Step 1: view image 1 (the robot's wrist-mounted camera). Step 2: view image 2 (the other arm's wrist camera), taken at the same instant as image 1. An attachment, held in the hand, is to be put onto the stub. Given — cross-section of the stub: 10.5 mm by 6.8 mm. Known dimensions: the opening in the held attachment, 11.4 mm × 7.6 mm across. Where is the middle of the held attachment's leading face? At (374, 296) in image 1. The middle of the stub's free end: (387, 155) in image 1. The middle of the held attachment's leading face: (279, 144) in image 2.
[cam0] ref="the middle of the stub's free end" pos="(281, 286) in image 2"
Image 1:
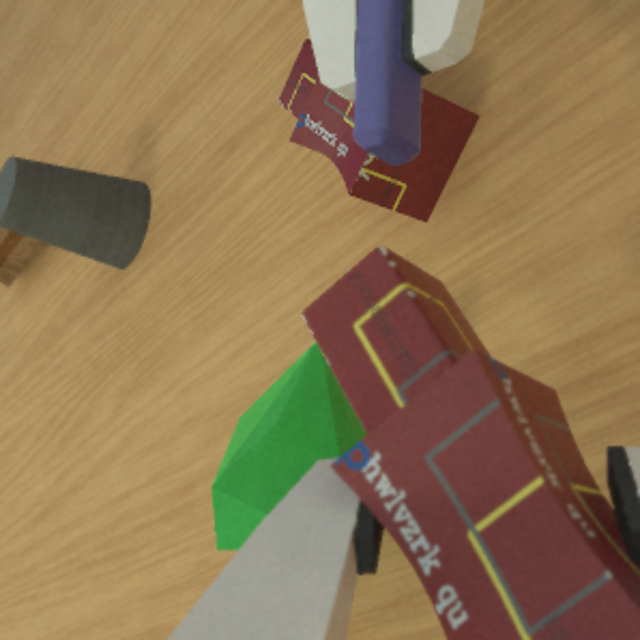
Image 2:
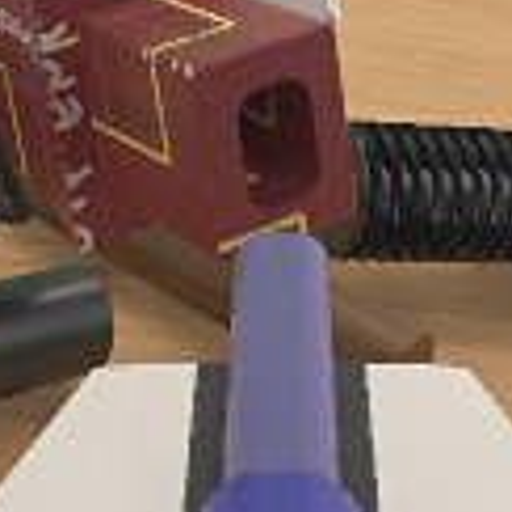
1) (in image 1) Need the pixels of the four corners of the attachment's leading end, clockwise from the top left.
(297, 313), (379, 242), (443, 281), (370, 343)
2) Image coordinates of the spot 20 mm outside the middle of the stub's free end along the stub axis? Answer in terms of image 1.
(384, 284)
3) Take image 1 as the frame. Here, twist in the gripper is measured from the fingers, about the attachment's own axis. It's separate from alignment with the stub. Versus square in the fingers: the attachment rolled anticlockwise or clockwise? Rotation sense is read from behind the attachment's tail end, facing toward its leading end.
anticlockwise
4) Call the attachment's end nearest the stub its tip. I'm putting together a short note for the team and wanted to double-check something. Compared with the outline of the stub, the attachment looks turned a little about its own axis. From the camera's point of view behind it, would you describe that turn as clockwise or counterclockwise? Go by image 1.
Clockwise
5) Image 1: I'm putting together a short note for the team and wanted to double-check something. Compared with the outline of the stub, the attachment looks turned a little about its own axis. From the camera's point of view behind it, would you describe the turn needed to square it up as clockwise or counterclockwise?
Counterclockwise
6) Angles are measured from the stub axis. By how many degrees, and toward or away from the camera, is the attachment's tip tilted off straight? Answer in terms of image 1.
18 degrees, away from the camera.
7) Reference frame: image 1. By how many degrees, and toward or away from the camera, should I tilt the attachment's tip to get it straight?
18 degrees, toward the camera.
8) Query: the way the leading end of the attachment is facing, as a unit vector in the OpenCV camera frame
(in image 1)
[-0.49, -0.74, 0.46]
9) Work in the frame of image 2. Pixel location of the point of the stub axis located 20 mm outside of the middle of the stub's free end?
(281, 179)
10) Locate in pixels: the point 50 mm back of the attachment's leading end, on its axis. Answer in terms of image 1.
(571, 622)
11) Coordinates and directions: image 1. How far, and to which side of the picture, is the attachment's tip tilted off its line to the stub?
28° to the left
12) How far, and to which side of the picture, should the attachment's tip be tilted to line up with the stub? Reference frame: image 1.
28° to the right
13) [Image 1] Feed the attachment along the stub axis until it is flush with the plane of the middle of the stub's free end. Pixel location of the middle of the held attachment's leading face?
(378, 149)
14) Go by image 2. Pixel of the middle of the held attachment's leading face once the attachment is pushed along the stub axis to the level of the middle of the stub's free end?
(279, 260)
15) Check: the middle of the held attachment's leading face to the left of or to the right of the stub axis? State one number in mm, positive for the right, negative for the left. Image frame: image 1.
-1.3
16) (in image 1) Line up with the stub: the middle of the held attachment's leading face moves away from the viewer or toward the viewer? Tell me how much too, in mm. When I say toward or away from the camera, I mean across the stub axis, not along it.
away, 1.8 mm
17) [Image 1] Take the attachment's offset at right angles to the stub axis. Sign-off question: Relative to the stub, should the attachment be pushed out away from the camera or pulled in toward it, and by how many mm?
Out away from the camera, 1.8 mm
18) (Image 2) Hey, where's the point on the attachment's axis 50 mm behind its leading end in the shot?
(36, 31)
